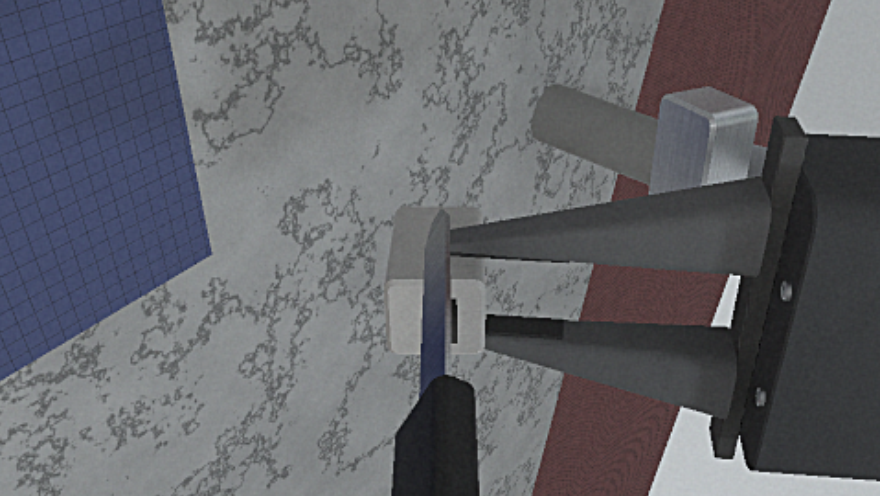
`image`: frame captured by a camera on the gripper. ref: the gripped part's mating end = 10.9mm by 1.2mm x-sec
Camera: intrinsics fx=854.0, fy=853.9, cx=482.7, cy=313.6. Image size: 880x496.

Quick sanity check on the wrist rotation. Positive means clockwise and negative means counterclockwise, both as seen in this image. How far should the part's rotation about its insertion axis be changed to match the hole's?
-28.8°

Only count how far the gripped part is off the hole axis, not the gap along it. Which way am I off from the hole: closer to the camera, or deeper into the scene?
Closer to the camera.

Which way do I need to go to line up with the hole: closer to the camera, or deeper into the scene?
Deeper into the scene.

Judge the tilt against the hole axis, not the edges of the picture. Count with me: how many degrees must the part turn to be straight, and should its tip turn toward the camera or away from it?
1.9 degrees, away from the camera.

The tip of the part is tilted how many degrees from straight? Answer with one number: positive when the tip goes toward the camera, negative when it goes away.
+1.9°

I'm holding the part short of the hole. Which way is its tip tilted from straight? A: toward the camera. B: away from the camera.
A

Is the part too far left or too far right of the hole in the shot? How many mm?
Left, 4 mm

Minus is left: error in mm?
-4 mm

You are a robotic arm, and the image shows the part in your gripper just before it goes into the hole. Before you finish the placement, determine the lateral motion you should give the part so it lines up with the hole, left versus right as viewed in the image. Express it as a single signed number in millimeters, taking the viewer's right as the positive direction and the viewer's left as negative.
+4 mm
